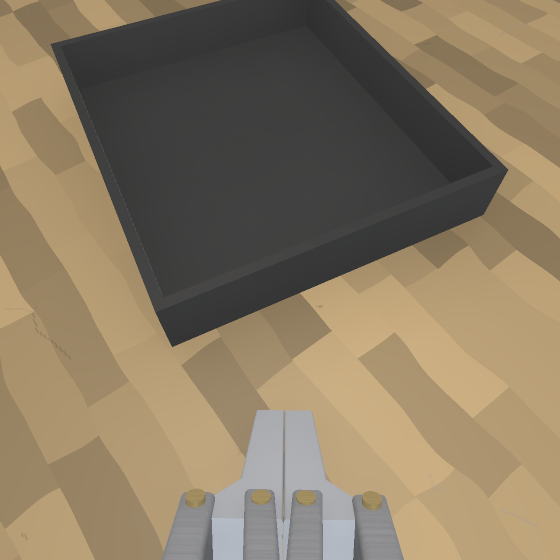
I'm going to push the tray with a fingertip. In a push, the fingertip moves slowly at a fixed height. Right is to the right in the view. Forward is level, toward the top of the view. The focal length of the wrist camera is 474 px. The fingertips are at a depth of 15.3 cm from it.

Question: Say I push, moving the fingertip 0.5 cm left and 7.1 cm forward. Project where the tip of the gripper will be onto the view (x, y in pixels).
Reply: [271, 247]

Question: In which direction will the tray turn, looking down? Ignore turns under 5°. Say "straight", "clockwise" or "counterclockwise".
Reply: straight

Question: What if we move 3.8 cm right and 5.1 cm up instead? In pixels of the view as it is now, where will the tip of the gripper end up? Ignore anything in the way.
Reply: [450, 367]

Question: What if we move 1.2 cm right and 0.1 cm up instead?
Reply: [320, 425]

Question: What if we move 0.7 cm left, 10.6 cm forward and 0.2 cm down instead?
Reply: [267, 188]

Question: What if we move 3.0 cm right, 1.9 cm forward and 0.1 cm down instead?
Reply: [369, 371]
